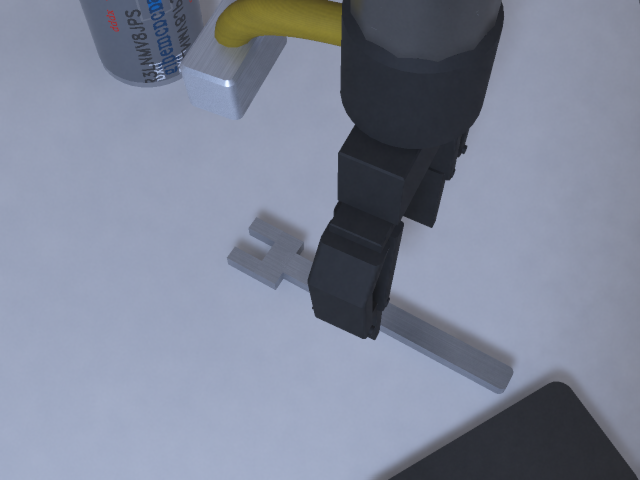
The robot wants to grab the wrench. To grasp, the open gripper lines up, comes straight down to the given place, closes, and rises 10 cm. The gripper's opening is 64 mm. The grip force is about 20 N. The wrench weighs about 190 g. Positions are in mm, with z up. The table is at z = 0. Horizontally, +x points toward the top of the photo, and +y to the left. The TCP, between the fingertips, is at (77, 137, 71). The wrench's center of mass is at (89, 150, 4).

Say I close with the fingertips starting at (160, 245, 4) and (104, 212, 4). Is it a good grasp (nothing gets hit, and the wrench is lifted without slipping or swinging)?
No
